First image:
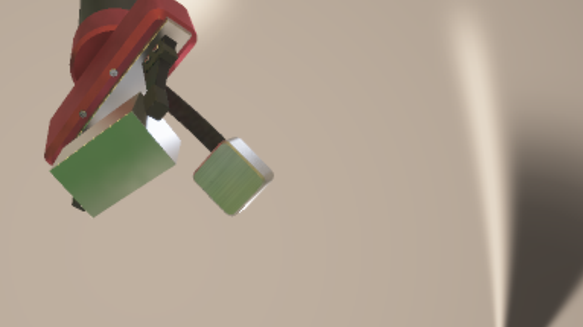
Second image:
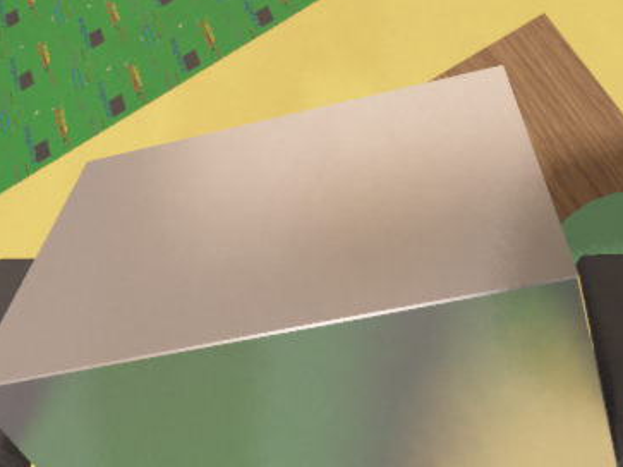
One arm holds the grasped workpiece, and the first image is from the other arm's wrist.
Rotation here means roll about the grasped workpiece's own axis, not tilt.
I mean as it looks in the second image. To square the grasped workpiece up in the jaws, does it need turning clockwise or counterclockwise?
clockwise
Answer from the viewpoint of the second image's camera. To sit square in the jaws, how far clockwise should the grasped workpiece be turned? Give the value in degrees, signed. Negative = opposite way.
15.0
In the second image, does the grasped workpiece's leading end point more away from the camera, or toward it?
away
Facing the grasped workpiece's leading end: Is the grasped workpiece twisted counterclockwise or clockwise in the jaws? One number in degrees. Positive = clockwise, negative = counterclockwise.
15.0
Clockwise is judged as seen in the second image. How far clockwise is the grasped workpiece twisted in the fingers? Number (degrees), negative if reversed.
-15.0
